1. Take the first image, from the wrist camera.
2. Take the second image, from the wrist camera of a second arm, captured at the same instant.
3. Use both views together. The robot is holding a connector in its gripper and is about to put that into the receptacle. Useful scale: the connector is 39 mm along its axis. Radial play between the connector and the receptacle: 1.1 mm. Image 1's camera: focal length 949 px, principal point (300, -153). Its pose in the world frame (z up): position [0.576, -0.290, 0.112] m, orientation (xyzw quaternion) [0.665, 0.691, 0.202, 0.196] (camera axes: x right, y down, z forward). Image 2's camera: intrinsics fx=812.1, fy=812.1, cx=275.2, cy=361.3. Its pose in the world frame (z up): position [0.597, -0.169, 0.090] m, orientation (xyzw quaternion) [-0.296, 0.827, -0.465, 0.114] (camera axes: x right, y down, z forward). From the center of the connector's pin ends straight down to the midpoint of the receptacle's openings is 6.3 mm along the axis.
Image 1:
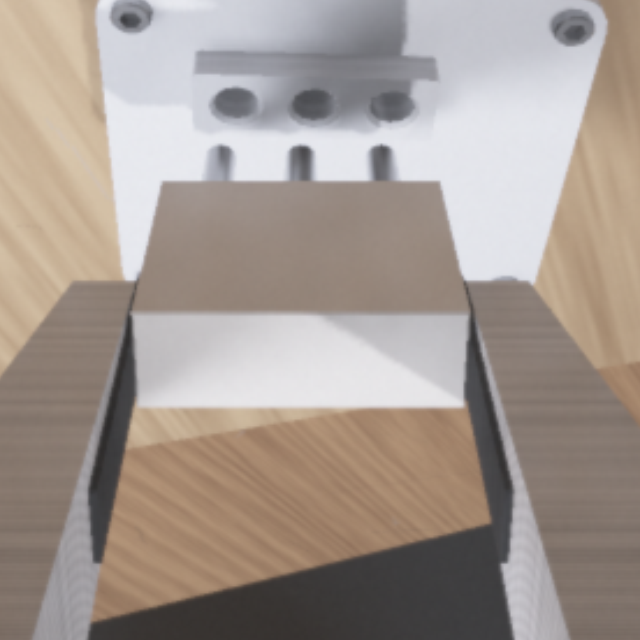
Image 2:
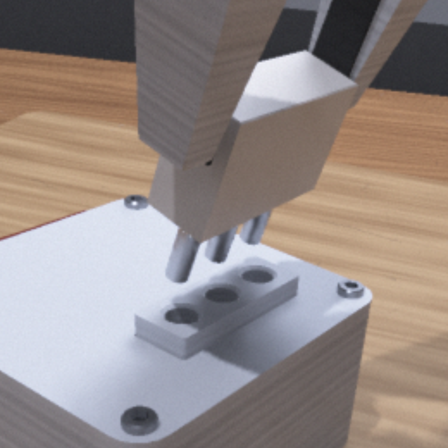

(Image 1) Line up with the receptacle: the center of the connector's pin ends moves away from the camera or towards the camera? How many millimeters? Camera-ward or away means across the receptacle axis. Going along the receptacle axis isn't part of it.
Towards, 4 mm

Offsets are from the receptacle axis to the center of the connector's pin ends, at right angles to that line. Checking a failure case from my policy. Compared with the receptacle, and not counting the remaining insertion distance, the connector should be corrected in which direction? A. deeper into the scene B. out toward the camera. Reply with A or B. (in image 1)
B

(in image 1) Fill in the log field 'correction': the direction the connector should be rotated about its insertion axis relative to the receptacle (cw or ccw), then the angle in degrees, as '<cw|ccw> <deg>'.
cw 2.2

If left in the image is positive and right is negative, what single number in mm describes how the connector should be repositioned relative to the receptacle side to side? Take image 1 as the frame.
-2 mm

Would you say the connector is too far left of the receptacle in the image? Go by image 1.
Yes

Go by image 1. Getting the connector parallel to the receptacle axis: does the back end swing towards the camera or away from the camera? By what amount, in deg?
Away, 17.2°

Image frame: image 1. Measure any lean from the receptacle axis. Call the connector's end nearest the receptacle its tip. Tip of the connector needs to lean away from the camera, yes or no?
No
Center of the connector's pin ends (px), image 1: (300, 158)
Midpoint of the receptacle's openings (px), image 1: (314, 108)
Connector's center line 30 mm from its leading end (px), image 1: (300, 304)
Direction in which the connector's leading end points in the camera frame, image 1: [0.00, -0.27, 0.96]
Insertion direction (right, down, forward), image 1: [0.00, -0.54, 0.84]
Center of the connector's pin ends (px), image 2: (215, 255)
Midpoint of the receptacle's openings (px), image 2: (221, 292)
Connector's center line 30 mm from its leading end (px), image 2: (261, 126)
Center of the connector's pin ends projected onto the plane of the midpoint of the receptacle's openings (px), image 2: (213, 283)
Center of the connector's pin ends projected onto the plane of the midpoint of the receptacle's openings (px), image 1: (300, 125)

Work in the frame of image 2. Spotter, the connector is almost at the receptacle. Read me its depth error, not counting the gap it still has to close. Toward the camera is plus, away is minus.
-4 mm

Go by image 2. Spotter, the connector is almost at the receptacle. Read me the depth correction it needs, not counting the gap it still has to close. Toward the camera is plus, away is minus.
+4 mm

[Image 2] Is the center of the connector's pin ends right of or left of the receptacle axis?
Left

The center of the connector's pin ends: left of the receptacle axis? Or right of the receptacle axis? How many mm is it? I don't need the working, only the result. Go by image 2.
Left, 2 mm
